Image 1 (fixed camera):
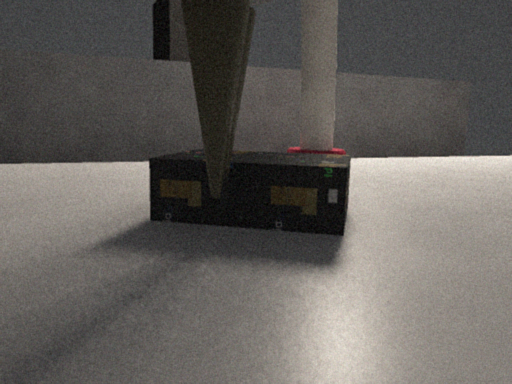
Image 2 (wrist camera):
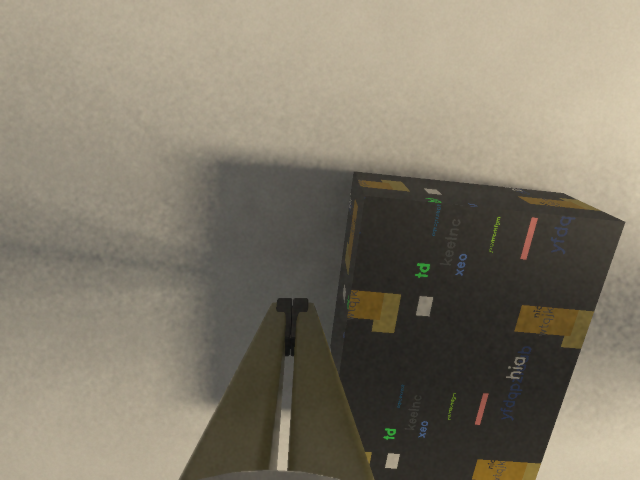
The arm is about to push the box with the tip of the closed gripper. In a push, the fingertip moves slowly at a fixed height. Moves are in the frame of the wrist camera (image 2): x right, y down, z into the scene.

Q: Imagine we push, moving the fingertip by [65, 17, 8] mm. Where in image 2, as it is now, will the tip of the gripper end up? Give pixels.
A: [448, 343]

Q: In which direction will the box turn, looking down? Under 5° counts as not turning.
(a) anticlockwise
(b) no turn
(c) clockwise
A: b

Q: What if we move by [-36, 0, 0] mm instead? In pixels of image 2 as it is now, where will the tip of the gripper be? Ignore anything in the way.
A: [202, 306]

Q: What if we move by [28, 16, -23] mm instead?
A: [368, 360]

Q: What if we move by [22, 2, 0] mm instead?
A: [347, 312]
